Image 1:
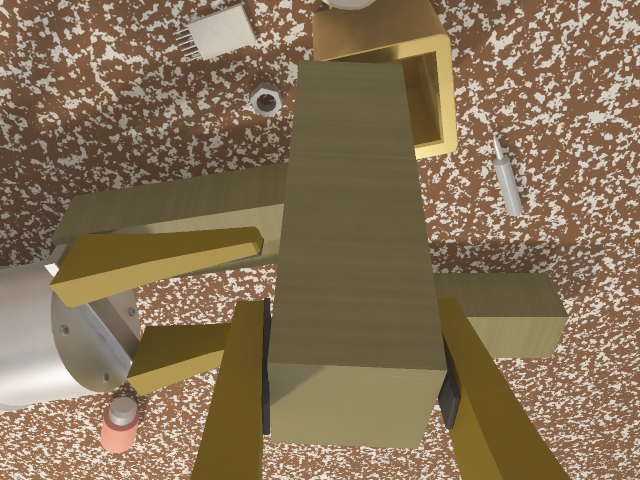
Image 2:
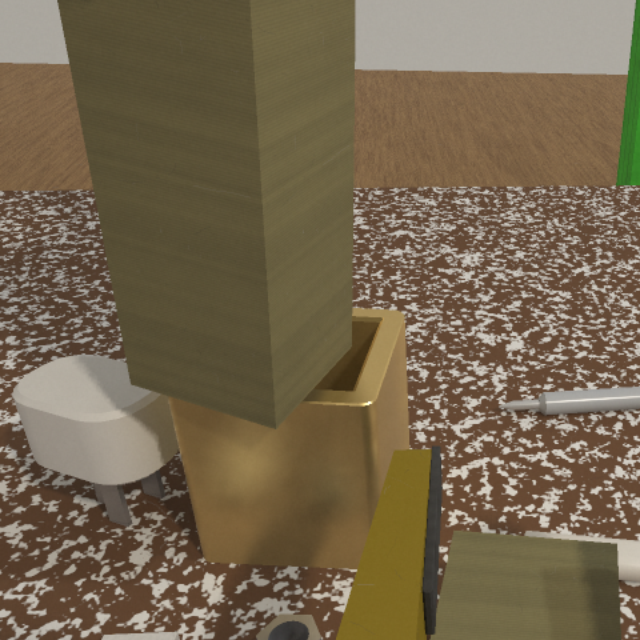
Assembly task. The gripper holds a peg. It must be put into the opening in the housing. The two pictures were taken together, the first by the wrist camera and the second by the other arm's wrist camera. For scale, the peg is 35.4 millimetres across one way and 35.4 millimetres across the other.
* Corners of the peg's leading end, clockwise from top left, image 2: (130, 384), (225, 310), (351, 346), (276, 429)
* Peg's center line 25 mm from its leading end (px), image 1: (347, 148)
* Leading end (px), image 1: (347, 106)
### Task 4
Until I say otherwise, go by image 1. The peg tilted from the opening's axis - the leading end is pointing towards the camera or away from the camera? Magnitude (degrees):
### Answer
5.2° towards
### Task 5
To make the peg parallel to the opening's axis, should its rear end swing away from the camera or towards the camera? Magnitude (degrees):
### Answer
5.2° towards
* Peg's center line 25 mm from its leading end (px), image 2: (240, 271)
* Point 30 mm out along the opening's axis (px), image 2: (283, 237)
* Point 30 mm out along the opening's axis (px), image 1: (400, 151)
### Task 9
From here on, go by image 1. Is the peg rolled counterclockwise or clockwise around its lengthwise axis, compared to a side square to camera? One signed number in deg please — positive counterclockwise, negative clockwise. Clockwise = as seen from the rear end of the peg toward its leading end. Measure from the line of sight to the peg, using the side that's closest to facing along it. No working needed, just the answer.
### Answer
-4.7
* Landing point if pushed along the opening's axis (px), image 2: (250, 377)
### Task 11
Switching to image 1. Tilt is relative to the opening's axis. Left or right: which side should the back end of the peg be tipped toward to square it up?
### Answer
Right
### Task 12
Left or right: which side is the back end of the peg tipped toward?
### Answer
Left
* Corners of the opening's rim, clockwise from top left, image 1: (333, 75), (433, 53), (441, 141), (351, 159)
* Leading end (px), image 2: (248, 364)
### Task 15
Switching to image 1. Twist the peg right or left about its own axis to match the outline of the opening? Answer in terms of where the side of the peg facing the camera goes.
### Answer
Left
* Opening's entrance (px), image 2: (296, 347)
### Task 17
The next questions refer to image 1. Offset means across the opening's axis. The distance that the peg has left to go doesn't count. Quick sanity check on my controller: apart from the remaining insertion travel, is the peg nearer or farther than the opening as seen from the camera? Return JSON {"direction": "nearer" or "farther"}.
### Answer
{"direction": "nearer"}
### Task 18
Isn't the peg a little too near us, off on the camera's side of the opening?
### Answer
Yes
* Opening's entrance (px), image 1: (389, 109)
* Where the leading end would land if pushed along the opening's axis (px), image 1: (346, 102)
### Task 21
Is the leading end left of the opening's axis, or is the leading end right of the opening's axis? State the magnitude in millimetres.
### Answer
15.2 mm left
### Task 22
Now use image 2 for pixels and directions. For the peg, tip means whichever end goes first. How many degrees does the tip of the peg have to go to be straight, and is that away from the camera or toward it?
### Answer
5.8°, toward the camera
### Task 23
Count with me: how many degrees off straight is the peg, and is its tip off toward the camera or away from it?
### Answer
5.8 degrees, away from the camera.
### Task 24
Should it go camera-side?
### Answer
No.
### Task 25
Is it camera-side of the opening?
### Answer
Yes.
